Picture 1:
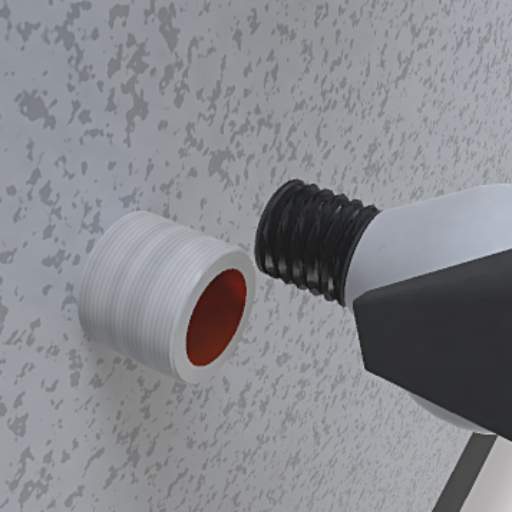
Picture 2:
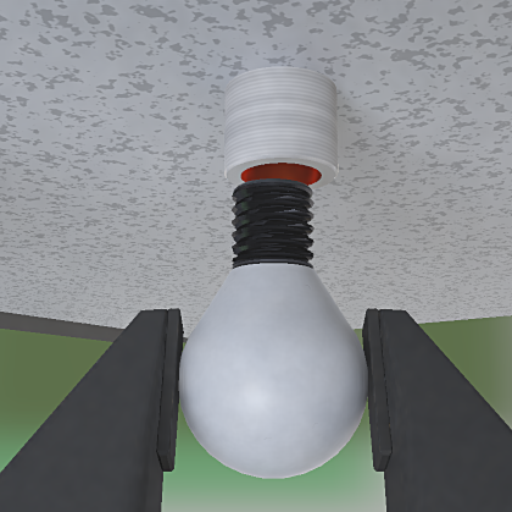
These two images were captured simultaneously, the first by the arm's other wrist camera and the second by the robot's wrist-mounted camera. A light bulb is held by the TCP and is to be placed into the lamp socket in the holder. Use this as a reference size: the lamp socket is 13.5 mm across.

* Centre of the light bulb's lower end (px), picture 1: [279, 226]
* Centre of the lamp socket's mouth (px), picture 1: [217, 318]
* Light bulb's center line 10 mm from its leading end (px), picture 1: [355, 255]
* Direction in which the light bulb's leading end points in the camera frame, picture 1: [-0.86, -0.37, 0.35]
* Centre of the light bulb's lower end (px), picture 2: [272, 190]
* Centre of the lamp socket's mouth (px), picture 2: [281, 176]
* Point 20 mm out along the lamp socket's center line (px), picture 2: [281, 295]
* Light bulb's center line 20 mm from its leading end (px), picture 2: [273, 328]
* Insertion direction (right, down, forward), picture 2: [0.00, -0.99, 0.17]
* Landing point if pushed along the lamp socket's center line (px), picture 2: [272, 142]
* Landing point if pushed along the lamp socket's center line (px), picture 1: [227, 206]
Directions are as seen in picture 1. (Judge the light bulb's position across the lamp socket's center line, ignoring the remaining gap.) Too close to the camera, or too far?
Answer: Too close.
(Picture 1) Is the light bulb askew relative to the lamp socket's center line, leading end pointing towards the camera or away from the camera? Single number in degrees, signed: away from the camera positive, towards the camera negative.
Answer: 0
